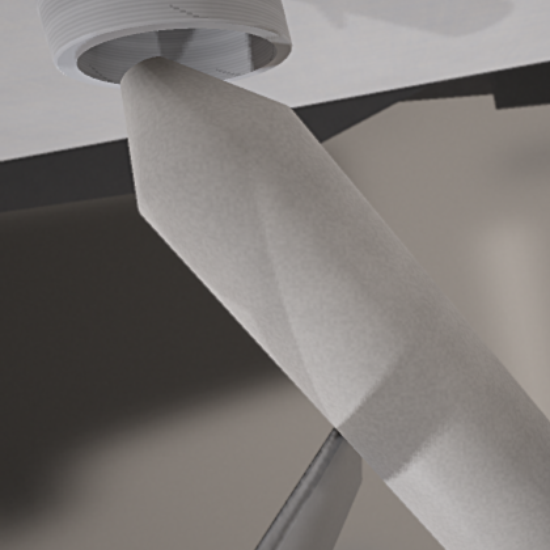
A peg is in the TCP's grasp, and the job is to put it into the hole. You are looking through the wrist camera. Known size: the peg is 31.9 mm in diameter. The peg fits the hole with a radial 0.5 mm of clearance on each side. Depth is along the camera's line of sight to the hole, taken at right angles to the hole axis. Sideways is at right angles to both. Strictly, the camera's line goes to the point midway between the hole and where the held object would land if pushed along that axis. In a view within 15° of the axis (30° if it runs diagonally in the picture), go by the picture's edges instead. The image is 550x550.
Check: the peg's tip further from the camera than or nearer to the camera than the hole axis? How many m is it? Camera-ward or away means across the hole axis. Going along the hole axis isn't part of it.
nearer, 0.0015 m

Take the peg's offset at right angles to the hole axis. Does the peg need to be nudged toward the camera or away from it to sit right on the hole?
Away from it

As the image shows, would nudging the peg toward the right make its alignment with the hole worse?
No

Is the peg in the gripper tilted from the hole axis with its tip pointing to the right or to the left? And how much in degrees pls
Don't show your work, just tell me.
left, 25°

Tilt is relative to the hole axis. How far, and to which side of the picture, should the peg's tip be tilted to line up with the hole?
25° to the right

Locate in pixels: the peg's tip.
(145, 75)

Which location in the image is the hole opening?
(184, 61)

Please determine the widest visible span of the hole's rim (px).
201 px

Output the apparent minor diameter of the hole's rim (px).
57 px

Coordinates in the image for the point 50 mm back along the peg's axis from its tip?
(334, 292)

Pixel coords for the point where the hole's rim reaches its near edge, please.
(178, 28)

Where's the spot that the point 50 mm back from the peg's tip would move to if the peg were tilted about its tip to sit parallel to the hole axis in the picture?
(223, 344)

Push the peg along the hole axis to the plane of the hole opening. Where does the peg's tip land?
(141, 61)
